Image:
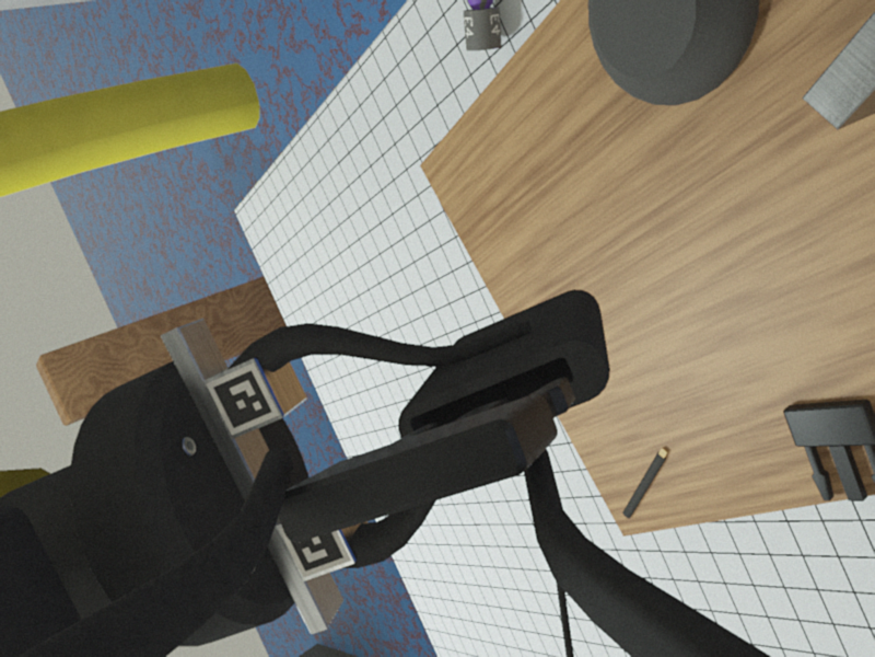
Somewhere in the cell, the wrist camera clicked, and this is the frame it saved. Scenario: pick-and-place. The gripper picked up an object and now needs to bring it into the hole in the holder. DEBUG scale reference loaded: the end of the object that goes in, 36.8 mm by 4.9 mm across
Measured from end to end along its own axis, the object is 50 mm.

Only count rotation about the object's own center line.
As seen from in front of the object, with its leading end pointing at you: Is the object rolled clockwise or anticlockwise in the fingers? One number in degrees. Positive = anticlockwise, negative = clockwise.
-21.8
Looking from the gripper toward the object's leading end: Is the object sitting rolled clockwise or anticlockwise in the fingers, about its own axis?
anticlockwise
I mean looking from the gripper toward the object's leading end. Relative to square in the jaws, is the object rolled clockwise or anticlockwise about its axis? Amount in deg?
anticlockwise, 21.8°
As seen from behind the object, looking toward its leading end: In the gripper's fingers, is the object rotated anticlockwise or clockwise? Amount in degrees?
anticlockwise, 21.8°
